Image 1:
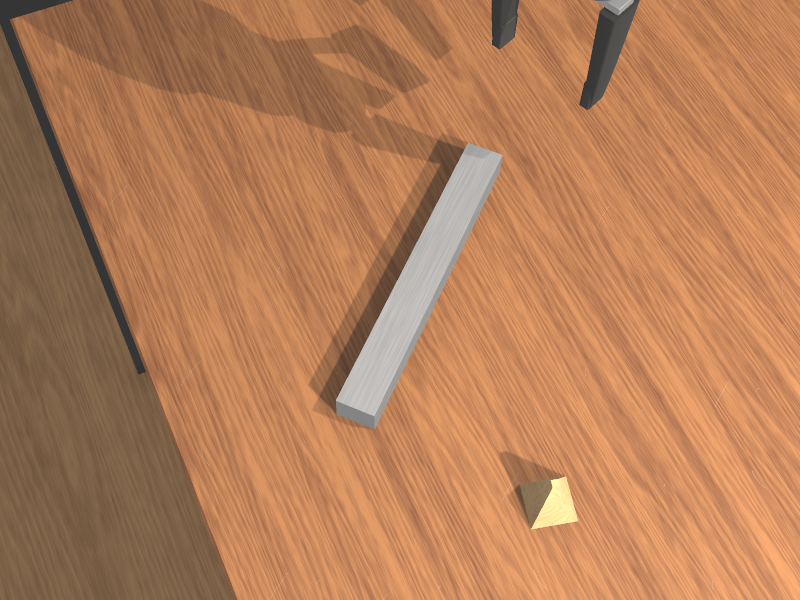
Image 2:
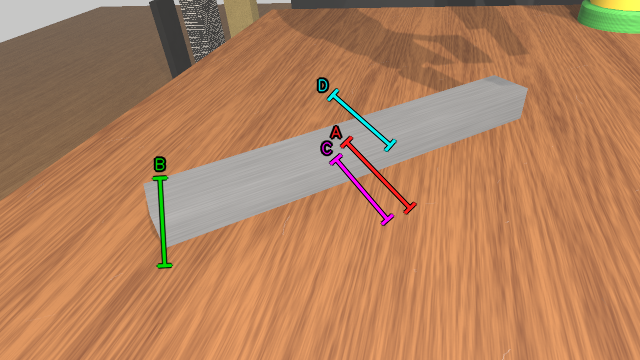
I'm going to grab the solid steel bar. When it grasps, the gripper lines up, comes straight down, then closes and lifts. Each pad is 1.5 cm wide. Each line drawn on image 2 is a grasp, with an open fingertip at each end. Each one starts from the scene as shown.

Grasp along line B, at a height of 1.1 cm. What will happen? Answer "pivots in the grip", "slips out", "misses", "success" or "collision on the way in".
pivots in the grip

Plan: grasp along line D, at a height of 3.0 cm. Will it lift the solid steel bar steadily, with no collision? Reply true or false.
false
